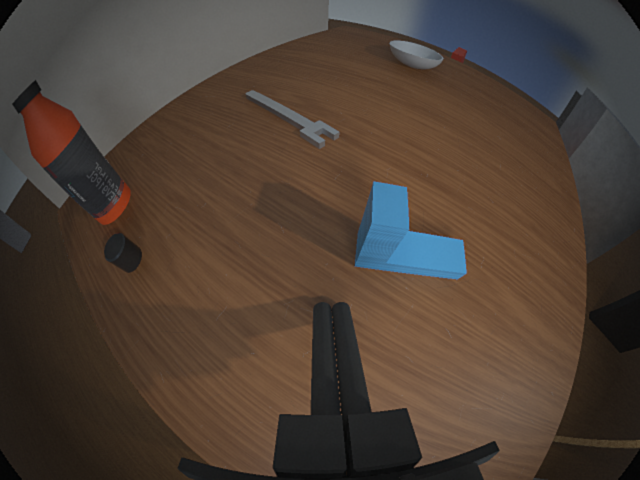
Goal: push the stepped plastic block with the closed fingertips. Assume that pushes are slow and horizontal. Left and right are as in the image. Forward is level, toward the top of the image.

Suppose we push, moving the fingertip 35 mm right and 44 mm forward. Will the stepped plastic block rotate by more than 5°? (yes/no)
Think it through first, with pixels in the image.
The push goes from [331, 309] to [375, 251].
In the image, it goes mostly up.
The center of mass is at [400, 242]. Projected to the push's height, it's at [394, 251].
The push's line passes left of the center of mass.
Pushing up, left of the center of mass, turns it clockwise.
Answer: yes

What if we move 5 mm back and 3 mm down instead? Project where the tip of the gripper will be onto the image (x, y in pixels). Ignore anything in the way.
[331, 317]

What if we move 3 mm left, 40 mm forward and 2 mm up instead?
[326, 255]

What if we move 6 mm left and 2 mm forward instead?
[323, 306]

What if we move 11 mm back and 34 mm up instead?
[335, 317]

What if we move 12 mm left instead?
[314, 309]
